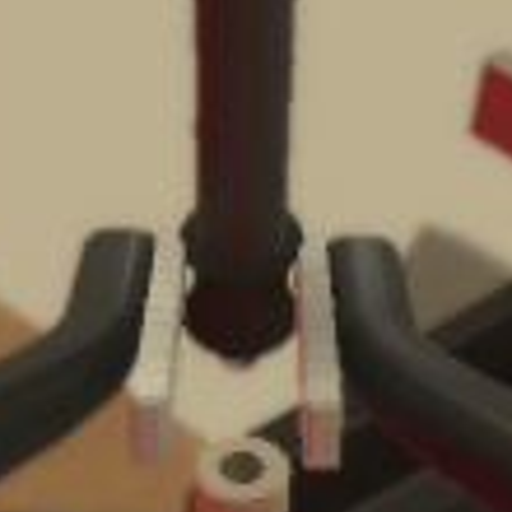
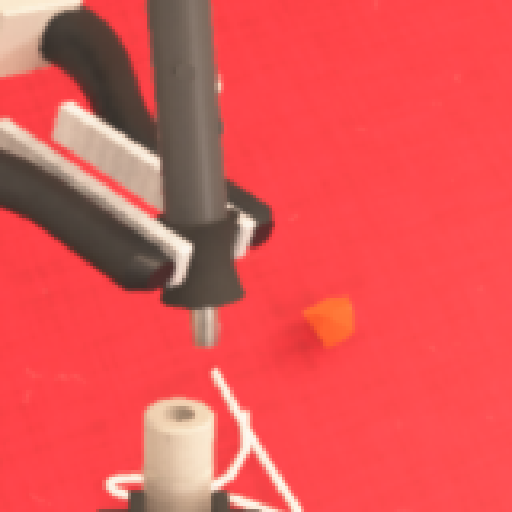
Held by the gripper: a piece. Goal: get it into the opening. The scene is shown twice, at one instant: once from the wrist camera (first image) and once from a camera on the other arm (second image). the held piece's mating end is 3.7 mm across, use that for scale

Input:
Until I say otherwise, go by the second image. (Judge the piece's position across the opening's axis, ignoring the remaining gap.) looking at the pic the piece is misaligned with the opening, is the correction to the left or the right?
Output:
to the left
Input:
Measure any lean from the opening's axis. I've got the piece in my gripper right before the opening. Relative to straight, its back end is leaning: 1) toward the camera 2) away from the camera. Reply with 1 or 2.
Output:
2
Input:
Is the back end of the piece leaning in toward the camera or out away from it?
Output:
away
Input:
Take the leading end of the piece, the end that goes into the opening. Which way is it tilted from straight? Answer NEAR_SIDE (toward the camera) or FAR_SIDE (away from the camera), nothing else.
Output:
NEAR_SIDE
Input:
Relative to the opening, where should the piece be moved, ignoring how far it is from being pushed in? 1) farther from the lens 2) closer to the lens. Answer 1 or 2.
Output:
1
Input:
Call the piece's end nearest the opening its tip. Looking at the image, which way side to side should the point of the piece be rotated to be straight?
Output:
Left
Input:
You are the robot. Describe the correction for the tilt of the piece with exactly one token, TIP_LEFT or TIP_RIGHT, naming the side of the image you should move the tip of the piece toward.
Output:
TIP_LEFT
